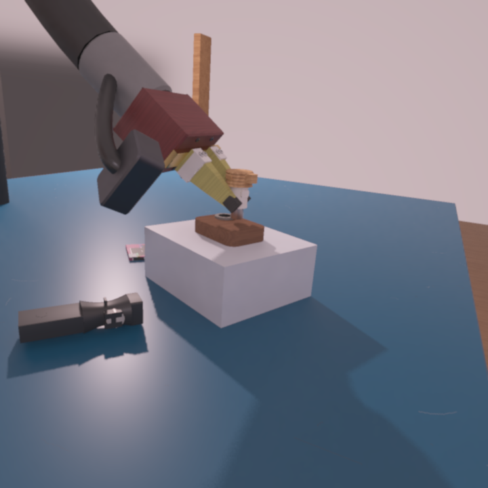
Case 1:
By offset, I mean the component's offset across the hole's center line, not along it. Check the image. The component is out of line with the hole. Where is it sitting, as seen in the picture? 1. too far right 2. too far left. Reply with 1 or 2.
1

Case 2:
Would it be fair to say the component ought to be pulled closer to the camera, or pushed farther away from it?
pushed

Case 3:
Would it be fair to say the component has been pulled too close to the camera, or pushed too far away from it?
pulled
